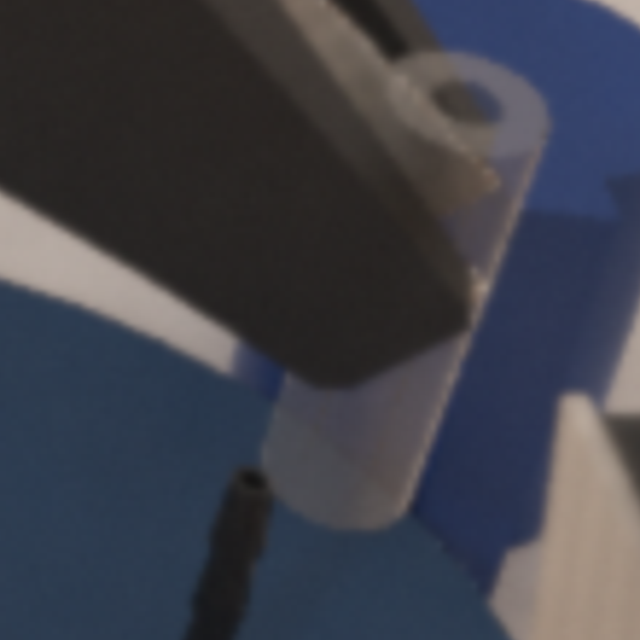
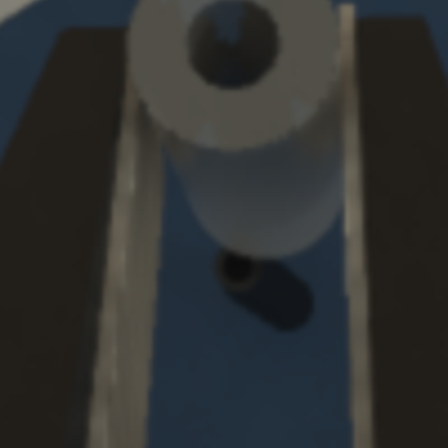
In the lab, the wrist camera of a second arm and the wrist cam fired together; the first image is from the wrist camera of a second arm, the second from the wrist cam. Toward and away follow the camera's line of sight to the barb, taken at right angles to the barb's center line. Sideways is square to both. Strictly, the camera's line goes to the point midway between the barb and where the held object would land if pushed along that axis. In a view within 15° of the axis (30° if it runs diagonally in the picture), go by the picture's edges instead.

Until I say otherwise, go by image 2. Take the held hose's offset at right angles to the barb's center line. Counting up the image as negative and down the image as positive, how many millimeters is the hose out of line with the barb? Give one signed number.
-4.9 mm
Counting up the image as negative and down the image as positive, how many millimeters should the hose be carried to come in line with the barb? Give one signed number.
+4.9 mm
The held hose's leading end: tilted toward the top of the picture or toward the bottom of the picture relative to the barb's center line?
Down
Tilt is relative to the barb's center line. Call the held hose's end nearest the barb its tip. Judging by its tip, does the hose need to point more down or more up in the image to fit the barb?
up
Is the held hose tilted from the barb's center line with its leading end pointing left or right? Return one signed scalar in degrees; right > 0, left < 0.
-5
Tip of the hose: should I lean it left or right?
Right.
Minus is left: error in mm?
2.4 mm
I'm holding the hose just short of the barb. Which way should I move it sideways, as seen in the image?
Left.
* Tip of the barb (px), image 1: [254, 480]
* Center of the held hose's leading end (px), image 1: [333, 478]
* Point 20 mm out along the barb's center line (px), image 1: [318, 250]
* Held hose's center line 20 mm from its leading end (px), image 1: [411, 260]
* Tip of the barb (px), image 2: [238, 265]
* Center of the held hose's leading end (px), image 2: [267, 175]
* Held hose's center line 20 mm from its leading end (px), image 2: [248, 104]
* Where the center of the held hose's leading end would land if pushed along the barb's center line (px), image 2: [275, 185]
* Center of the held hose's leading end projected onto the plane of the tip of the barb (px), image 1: [320, 522]
